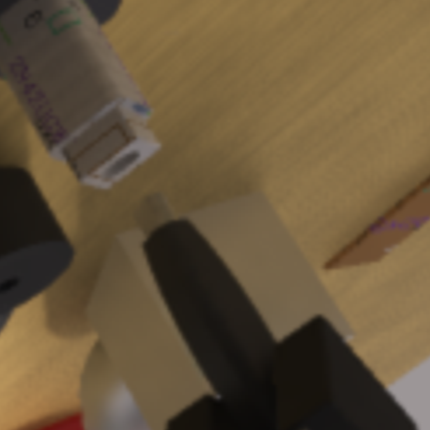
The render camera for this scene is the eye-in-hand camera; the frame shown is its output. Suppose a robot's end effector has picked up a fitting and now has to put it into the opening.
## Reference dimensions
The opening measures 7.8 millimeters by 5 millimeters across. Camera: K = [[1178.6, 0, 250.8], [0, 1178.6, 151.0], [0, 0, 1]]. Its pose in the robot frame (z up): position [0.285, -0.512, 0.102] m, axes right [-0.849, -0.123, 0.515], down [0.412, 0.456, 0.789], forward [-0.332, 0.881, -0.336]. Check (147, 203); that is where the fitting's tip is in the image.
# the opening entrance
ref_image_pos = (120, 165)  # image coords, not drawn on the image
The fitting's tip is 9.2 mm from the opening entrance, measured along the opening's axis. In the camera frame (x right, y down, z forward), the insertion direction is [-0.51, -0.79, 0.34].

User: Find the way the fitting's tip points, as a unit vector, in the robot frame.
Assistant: [0.00, 0.00, -1.00]
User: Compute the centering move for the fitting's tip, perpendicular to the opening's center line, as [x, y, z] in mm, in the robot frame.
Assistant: [0.0, 1.9, 0.0]
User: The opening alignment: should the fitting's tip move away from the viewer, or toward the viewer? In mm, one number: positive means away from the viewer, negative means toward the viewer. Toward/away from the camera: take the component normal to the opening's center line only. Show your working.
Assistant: Tip at (147, 203), opening at (120, 165)
Gap along the axis ≈ 9.2 mm
Pushed straight in, it lands at (121, 159)
Its miss has a component of 4.2 px toward the viewer
Scale that way ≈ 2.26 px/mm
Offset = 4.2 / 2.26 = 1.9 mm
Final answer: 1.9
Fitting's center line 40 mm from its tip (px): (272, 411)
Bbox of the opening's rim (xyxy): [101, 151, 140, 178]
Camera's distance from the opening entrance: 20.2 cm
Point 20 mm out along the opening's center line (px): (178, 261)
